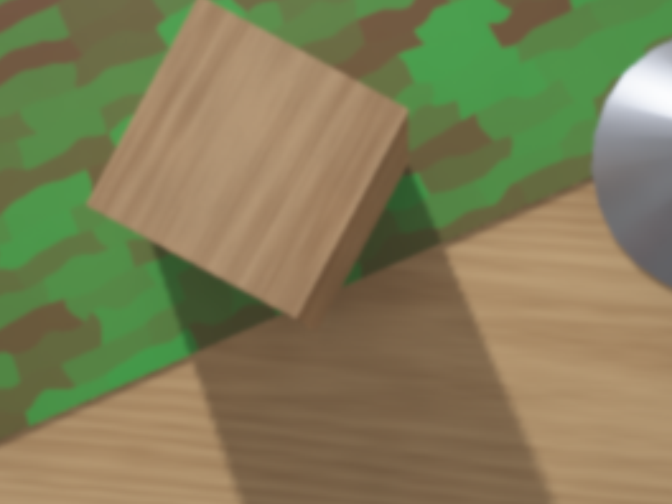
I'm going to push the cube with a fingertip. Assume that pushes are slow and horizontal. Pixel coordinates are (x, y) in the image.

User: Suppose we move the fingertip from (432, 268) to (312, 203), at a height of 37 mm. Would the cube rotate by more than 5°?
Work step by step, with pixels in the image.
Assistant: In the image, it goes mostly left.
The center of mass is at (265, 181). Projected to the push's height, it's at (259, 174).
The push's line passes through the center of mass.
Pushing left, through the center of mass, slides it with almost no turn.
Answer: No.
